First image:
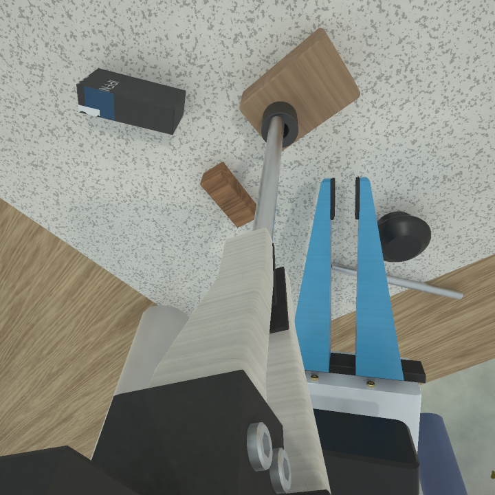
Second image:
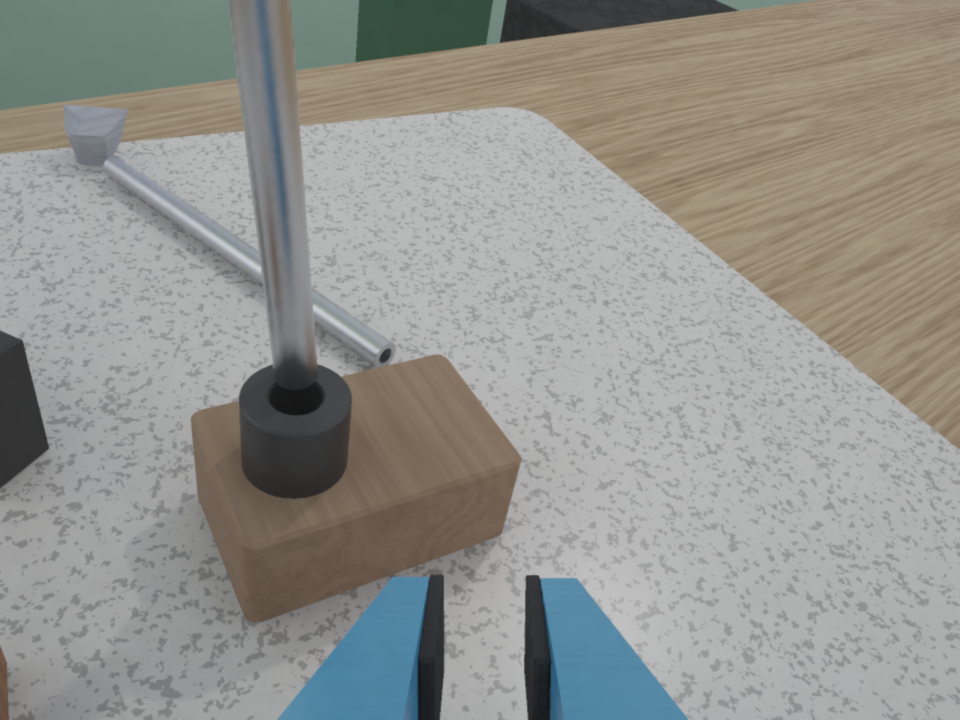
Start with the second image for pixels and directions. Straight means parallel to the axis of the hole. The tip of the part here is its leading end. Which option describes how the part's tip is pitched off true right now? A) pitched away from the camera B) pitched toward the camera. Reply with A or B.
A
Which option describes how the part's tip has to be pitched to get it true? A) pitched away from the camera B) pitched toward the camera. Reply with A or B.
B
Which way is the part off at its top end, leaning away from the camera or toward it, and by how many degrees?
Toward the camera, 4°
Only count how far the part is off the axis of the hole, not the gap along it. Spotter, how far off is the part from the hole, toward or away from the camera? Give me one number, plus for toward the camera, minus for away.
-4.8 mm
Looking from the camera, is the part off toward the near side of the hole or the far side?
Far side
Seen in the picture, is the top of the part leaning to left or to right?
left
